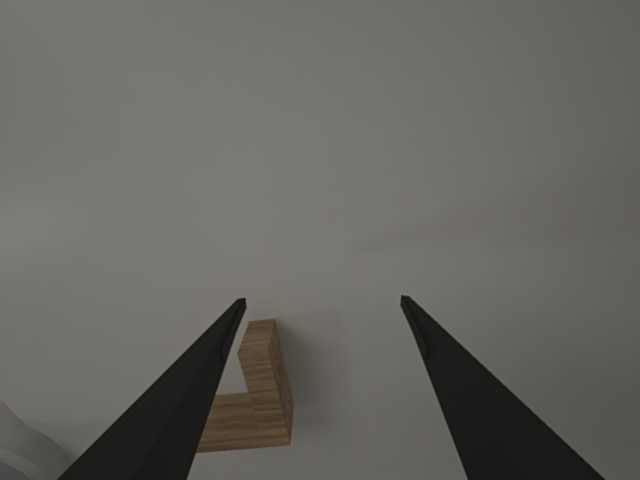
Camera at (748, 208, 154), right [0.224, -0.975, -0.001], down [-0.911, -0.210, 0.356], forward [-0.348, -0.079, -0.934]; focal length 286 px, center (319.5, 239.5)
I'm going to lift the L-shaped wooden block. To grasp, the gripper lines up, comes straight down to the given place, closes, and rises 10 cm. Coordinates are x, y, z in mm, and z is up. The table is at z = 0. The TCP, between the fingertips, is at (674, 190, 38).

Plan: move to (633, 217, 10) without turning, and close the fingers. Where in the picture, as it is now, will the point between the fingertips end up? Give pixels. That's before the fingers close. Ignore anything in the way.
(262, 323)

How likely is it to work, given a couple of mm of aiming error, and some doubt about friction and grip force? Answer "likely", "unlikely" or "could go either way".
could go either way
